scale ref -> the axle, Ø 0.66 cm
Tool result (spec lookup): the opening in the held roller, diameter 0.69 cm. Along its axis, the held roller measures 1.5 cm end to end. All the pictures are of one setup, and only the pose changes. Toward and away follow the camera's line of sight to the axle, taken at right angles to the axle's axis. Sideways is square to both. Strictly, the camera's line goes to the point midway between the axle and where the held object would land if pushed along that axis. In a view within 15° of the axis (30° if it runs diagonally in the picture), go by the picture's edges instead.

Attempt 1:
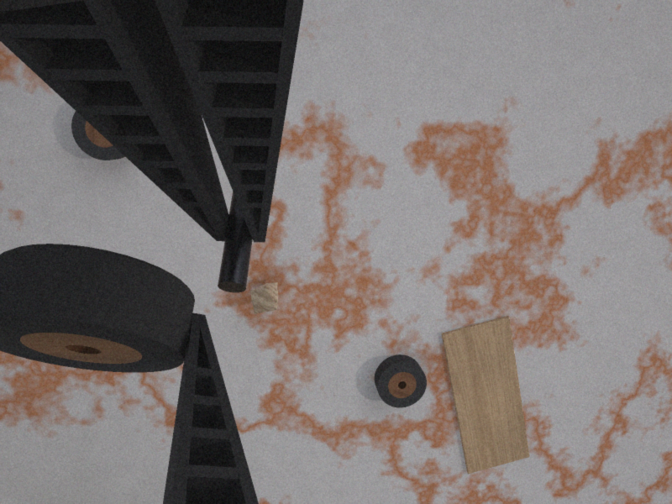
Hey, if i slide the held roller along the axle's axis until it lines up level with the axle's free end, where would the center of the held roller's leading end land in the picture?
(104, 273)

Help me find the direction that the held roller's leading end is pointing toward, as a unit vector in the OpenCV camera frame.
[0.04, -0.89, 0.45]

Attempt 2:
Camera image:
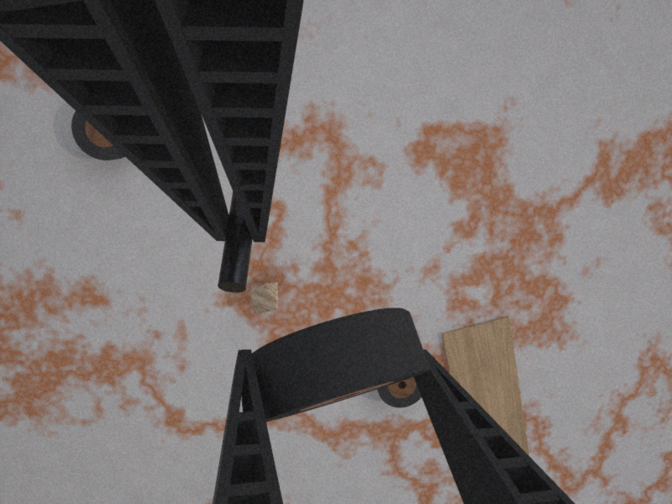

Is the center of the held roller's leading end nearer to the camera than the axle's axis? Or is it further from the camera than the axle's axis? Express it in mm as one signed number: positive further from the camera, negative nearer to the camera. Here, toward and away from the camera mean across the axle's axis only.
6.8

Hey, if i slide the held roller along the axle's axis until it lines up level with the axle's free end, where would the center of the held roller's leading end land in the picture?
(330, 305)

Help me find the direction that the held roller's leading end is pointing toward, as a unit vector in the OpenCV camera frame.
[-0.28, -0.91, 0.31]

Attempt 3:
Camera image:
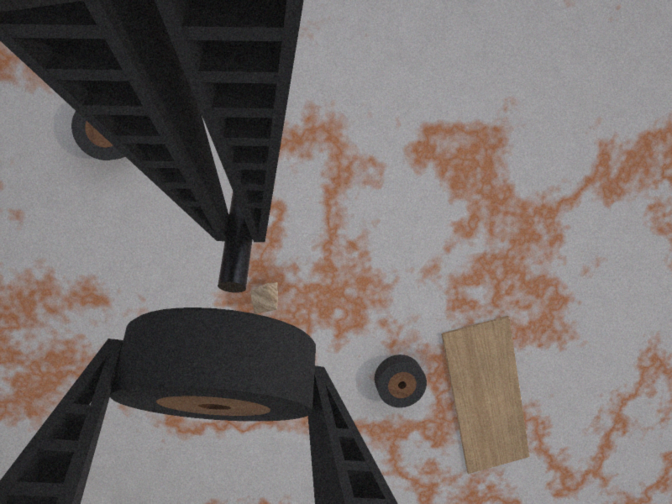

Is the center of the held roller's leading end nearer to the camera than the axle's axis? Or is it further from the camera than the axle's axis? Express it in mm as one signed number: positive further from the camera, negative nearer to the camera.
0.0

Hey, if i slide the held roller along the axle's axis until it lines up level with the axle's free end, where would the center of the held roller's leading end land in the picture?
(231, 287)

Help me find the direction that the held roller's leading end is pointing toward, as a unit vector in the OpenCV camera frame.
[0.04, -0.89, 0.45]

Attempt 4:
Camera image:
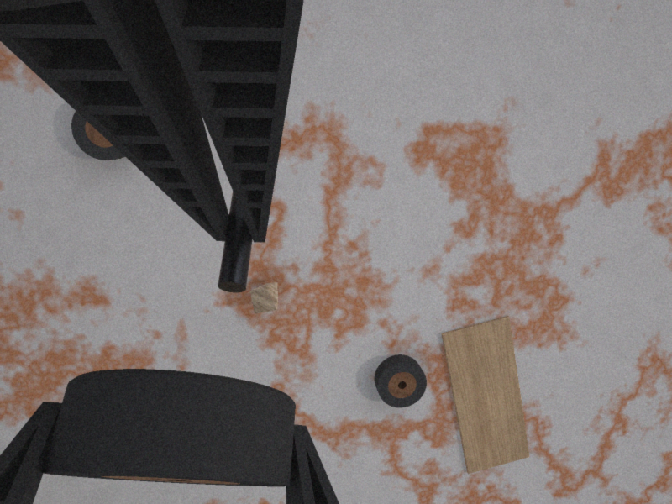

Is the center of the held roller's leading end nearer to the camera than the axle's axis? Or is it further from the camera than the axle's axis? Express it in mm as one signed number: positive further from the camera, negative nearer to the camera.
-10.0

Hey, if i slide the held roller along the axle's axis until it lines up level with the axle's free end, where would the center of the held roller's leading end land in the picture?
(209, 266)

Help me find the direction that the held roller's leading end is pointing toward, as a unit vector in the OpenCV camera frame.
[0.04, -0.89, 0.46]

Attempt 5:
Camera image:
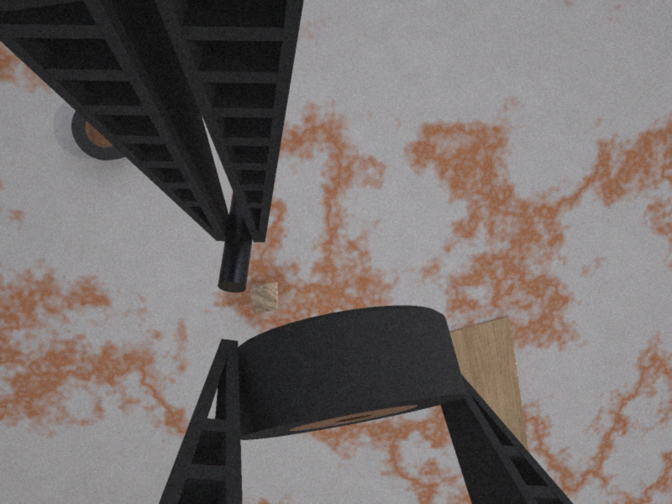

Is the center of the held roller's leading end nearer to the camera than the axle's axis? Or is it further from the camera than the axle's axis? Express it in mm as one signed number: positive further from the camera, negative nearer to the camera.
-17.5

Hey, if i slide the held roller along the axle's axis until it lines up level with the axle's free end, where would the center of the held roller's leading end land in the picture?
(341, 264)

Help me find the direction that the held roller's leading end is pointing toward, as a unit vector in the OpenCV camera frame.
[-0.18, -0.91, 0.38]

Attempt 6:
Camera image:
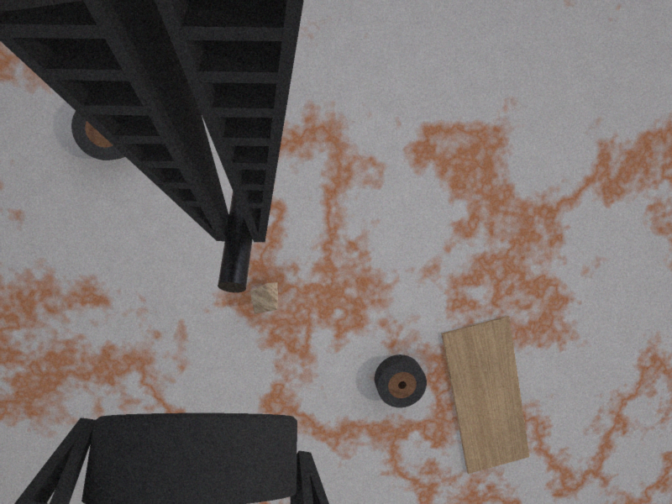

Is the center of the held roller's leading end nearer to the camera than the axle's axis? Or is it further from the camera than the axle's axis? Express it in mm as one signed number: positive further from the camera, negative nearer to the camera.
3.3

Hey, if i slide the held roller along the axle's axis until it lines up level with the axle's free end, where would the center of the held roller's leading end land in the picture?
(220, 291)

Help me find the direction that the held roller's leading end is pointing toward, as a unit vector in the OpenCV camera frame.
[-0.01, -0.93, 0.36]

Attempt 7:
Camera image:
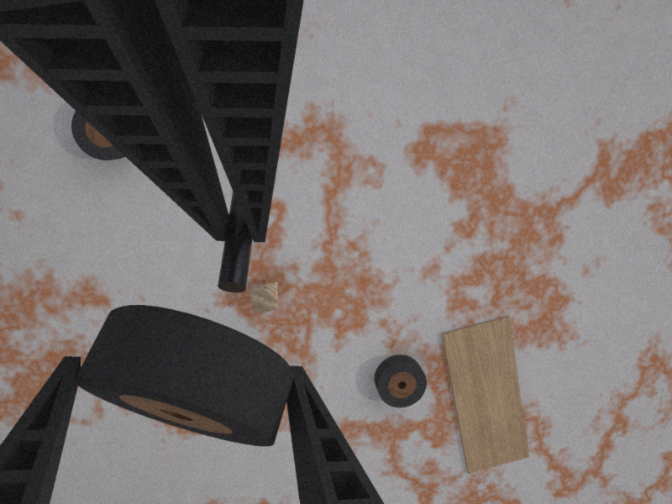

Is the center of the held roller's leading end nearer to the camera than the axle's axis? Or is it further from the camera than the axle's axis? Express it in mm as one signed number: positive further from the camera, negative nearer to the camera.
-1.2

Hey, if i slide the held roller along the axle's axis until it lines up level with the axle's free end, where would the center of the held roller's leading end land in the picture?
(214, 283)

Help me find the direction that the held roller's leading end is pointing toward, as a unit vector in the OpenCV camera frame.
[0.25, -0.84, 0.49]

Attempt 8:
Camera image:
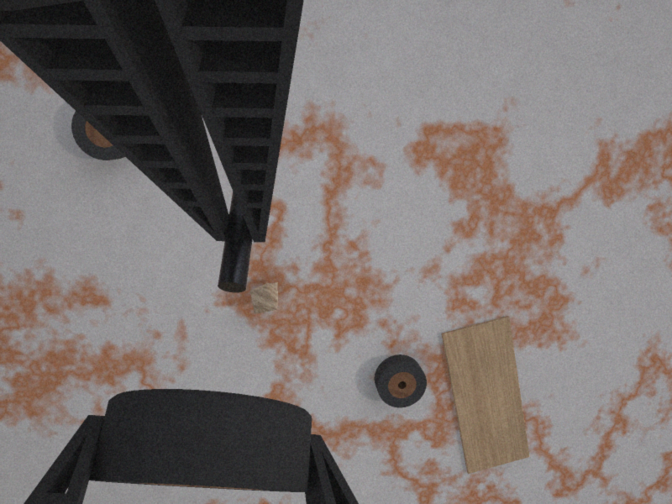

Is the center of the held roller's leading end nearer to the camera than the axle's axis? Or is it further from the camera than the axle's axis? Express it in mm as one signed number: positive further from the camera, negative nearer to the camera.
0.0

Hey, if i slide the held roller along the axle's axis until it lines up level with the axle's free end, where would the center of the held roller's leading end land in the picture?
(232, 287)

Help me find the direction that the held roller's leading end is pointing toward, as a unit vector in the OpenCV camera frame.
[0.05, -0.89, 0.46]
